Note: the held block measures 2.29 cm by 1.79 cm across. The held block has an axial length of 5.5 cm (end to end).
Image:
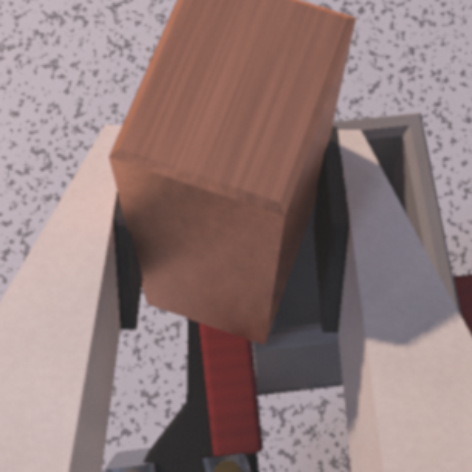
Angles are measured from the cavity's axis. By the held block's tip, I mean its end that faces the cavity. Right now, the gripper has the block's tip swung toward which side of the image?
Left
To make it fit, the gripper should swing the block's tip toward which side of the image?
Right
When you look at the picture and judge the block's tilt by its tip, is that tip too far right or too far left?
The tip is too far left.
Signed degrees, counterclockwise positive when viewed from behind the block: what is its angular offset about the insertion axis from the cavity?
-25.8
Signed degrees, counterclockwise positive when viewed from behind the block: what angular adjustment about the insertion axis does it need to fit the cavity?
+25.8
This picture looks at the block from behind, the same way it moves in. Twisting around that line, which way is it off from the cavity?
Clockwise.
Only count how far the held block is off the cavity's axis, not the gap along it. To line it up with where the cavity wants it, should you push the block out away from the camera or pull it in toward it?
Push out
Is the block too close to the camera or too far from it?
Too close
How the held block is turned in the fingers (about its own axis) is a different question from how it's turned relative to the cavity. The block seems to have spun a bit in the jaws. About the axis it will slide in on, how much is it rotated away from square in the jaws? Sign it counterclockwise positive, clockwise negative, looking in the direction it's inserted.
-18.7°
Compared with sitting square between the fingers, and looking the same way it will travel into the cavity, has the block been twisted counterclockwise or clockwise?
clockwise
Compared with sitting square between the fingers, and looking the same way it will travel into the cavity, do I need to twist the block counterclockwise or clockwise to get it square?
counterclockwise
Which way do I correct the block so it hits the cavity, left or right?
right
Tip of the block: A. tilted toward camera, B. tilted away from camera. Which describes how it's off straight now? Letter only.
B
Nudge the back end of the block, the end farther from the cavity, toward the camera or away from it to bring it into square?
Away from it
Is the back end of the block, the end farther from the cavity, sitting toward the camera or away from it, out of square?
Toward the camera
